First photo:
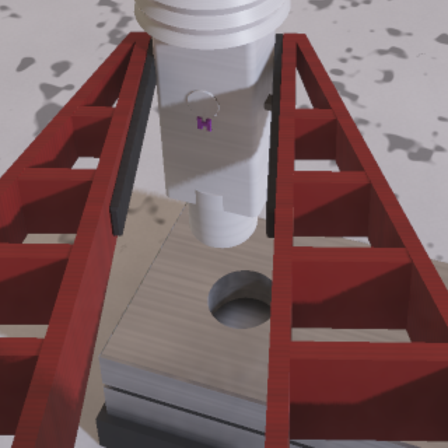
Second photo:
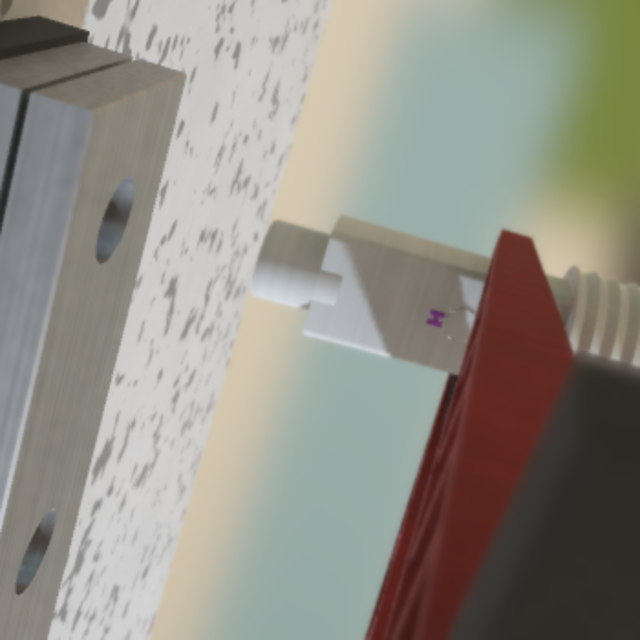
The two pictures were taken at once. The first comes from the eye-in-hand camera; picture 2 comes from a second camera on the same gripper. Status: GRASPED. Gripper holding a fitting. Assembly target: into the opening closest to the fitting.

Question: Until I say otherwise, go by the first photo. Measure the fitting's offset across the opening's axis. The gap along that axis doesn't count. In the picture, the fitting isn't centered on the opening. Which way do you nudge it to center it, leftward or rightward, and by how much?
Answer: Rightward, 3 mm
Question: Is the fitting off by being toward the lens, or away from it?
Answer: Toward the lens, 2 mm.
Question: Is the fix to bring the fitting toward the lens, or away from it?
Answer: Away from the lens, 2 mm.
